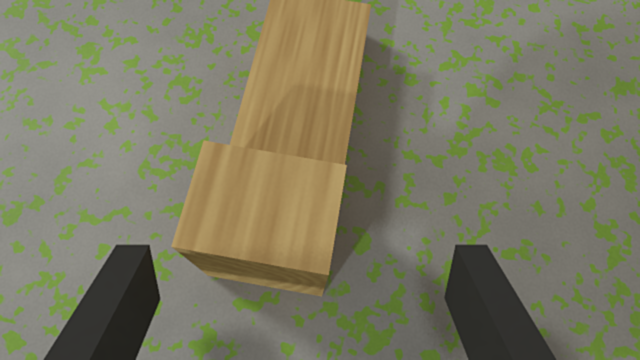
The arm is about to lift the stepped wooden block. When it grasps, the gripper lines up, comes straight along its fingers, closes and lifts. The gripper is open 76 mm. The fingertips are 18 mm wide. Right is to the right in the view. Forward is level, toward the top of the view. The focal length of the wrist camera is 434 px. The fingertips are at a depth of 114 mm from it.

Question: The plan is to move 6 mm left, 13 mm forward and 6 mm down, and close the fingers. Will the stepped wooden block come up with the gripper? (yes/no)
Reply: yes

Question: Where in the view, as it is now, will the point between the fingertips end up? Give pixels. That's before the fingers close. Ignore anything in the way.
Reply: (284, 226)

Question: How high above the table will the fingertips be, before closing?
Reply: 16 mm
